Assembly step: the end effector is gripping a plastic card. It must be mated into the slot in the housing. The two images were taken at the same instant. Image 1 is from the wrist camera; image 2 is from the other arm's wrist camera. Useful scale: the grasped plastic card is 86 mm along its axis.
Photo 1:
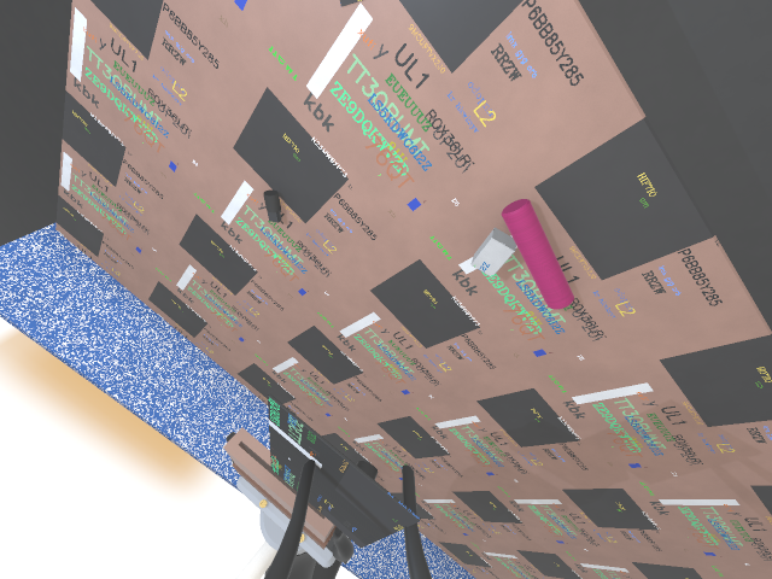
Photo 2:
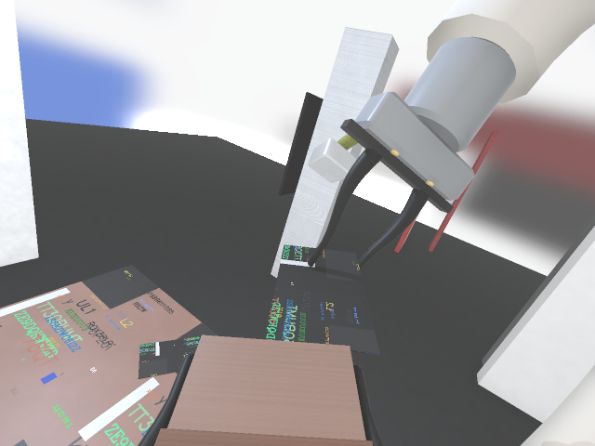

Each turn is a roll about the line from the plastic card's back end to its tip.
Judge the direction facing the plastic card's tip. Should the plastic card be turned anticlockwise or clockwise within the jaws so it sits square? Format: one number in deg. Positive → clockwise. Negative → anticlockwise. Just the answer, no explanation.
32
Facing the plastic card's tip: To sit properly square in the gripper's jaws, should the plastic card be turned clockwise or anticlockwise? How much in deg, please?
32° clockwise
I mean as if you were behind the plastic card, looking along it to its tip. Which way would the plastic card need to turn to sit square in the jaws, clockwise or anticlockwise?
Anticlockwise
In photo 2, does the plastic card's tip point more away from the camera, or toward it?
Toward
